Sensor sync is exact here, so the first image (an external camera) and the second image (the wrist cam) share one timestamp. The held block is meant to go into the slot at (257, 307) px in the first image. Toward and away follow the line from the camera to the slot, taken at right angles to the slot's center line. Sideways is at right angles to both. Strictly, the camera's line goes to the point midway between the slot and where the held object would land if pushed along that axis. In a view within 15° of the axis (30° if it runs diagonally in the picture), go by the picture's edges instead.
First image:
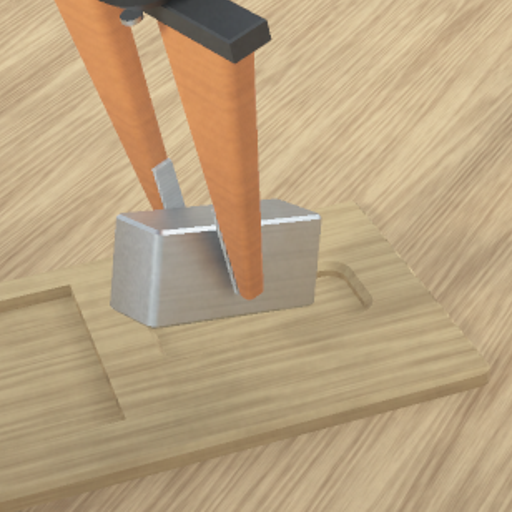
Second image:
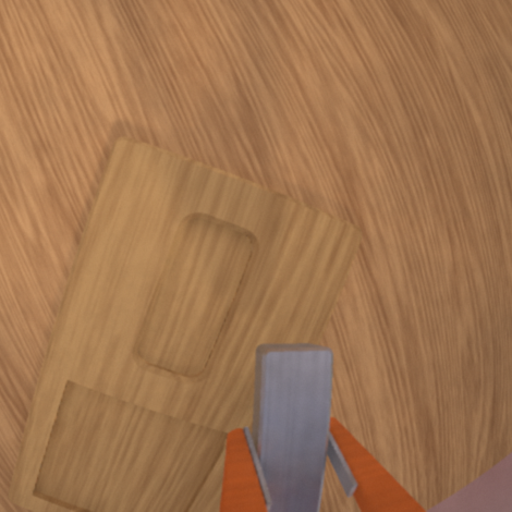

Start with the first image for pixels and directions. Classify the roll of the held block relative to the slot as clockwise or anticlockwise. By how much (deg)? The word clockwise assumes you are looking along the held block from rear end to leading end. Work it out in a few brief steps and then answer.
Across its leading end, its midline runs from (131, 318) to (290, 296)
Matched to the slot, that would run from (116, 308) to (307, 305)
So it's rolled about 20° anticlockwise
=> 20 degrees anticlockwise
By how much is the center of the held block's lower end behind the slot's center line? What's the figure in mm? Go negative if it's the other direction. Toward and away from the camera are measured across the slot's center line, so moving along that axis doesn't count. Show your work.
The first image: leading end at (213, 307), slot at (257, 307)
The second image: leading end at (281, 421), slot at (194, 303)
Let g be the gap along the axis, d the offset away from the first image's camera, and s the offset to the right in the first image
s ≈ -11.7 mm
In the first image it looks 1.1 mm out along the axis: 0.84 g + 0.55 d + 0.01 s = 1.1
In the second image it looks 44.9 mm out along the axis: 0.26 g - 0.69 d - 0.67 s = 44.9
Solving: g = 29.4 mm, d = -42.6 mm
=> -42.6
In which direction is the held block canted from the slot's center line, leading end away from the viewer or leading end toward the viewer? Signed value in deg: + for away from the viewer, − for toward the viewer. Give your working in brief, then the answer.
Leading end at (213, 307)
10 mm back along its center line: (216, 269)
If it were straight, that would be at (210, 273)
The difference has a component of 5.7 px away from the viewer
At about 2.09 px/mm, that's 5.7 / 2.09 = 2.7 mm
Its rear end leans asin(2.7 / 10) = 16° that way, so its leading end points toward the viewer
=> -16
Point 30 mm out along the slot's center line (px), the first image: (248, 217)
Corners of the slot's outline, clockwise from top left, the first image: (145, 307), (338, 261), (372, 306), (169, 357)
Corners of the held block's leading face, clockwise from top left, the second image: (258, 346), (311, 345), (301, 489), (249, 490)
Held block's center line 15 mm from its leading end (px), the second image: (288, 433)
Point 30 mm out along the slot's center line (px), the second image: (200, 329)
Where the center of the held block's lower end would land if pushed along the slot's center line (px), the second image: (264, 383)
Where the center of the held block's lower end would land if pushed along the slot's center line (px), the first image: (224, 400)
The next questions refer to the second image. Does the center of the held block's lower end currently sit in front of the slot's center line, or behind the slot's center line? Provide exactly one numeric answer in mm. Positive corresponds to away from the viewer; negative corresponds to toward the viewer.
41.8
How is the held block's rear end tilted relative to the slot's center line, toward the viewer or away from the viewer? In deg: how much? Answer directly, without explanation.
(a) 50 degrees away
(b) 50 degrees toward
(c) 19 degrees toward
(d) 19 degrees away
c
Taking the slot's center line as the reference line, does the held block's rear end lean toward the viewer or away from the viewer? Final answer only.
Toward
